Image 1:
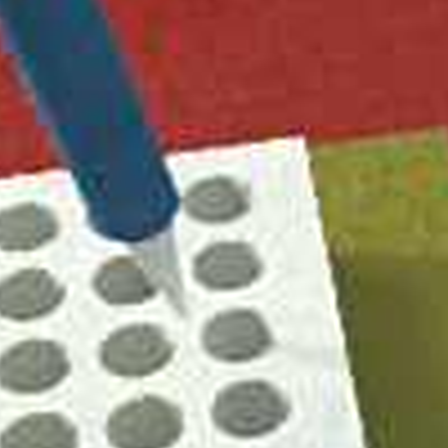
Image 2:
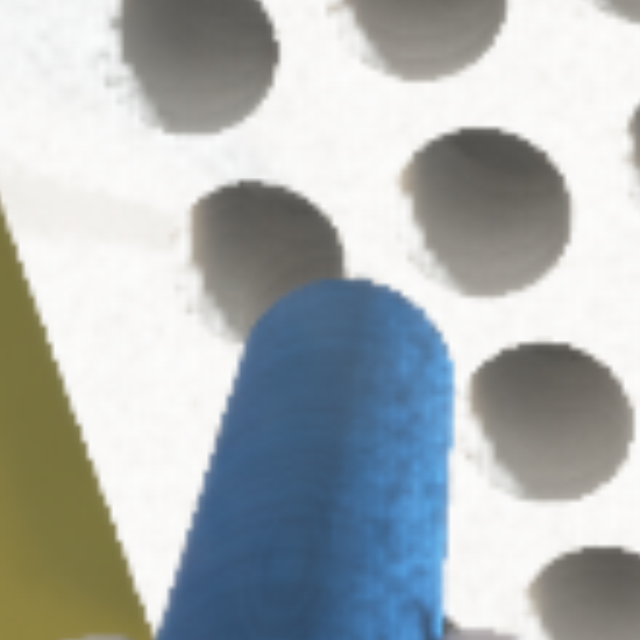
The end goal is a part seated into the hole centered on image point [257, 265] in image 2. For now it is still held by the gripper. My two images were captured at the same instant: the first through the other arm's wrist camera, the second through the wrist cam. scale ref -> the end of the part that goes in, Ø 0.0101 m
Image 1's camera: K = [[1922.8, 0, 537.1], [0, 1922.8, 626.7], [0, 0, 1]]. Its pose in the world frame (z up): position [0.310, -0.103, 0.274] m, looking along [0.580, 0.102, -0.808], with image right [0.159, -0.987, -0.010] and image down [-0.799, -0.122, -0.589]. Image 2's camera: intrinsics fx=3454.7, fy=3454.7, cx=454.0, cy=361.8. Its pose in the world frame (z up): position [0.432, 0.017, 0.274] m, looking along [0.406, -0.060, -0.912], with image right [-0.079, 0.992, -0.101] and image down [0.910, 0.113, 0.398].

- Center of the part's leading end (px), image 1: (185, 315)
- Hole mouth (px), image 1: (238, 334)
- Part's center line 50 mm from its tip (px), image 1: (91, 110)
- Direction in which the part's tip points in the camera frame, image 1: [0.11, 0.45, 0.89]
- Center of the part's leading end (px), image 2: (363, 286)
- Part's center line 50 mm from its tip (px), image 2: (329, 478)
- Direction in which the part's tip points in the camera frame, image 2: [0.01, -0.25, 0.97]
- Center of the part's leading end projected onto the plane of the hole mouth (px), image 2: (370, 263)
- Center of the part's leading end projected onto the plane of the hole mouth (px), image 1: (189, 334)
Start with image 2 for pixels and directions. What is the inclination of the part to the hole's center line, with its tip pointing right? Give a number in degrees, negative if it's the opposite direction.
-1
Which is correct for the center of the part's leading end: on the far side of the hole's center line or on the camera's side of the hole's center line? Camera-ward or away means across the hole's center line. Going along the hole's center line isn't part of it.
Camera's side
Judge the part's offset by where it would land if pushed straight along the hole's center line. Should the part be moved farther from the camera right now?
Yes
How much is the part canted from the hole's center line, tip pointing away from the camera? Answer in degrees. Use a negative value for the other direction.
11
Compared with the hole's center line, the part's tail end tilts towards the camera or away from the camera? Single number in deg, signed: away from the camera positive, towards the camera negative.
-11
